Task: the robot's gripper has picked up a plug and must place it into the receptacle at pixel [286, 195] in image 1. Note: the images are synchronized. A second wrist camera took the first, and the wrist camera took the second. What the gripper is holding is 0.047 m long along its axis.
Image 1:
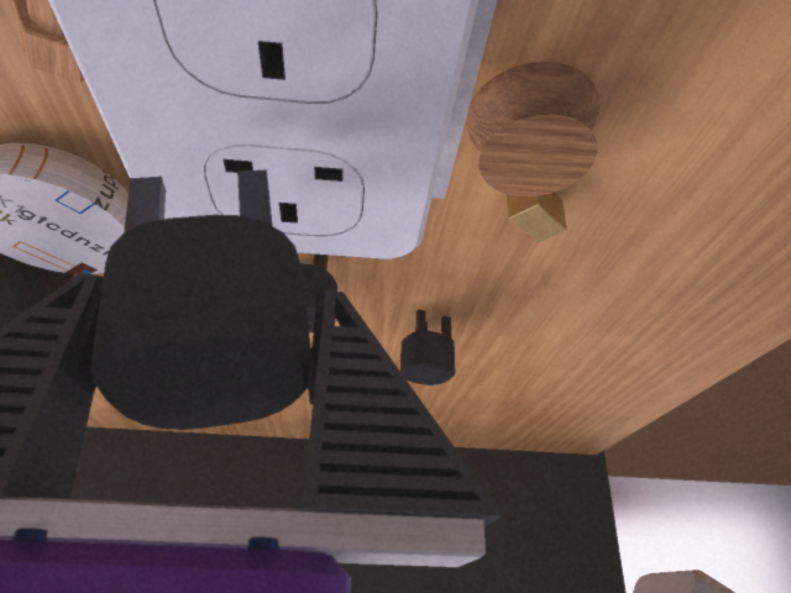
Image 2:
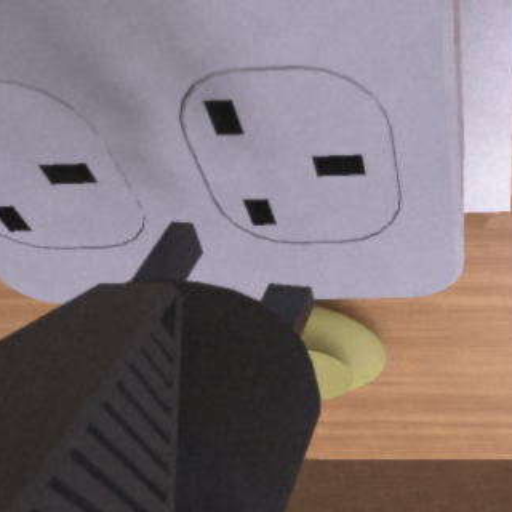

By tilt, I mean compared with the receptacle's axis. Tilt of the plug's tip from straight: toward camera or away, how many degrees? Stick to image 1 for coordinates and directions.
Away, 11°
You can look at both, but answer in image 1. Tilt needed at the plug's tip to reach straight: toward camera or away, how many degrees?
Toward, 11°
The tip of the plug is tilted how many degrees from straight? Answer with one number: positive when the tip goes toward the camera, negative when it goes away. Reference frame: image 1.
-11°
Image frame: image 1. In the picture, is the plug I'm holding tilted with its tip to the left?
Yes
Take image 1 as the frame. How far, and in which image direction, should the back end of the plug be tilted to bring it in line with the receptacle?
10° to the left
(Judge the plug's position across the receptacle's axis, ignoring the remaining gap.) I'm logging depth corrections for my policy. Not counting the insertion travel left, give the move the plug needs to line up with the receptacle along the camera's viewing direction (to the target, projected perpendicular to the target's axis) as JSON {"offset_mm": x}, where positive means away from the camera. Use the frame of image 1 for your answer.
{"offset_mm": 5.9}
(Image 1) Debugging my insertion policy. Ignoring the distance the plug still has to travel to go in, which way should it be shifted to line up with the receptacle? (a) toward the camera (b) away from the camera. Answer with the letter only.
b
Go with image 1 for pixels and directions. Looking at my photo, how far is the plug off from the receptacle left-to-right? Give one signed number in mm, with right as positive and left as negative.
-17.3 mm
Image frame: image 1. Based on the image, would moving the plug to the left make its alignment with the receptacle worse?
Yes
